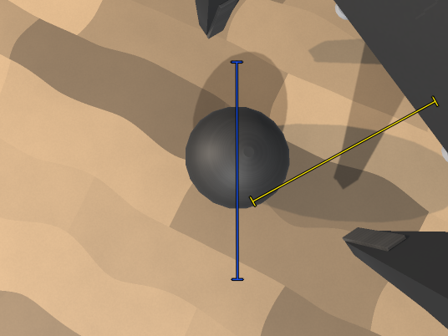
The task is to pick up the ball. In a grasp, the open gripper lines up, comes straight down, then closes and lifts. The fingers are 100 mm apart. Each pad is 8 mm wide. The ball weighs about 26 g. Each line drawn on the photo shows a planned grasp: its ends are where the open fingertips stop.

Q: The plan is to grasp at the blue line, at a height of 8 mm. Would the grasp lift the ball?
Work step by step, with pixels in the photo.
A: Open fingertips: [237, 279] and [236, 62]
Way in: clear.
The fingers overlap it by 35 mm from their tips.
Width at the pads: 42 mm
Once gripped, the pads press on it head-on.
Weight: about 26 g
Center of mass: [235, 157], 4 mm horizontally from the middle of where it's gripped
The pads can hold that.
Answer: Yes
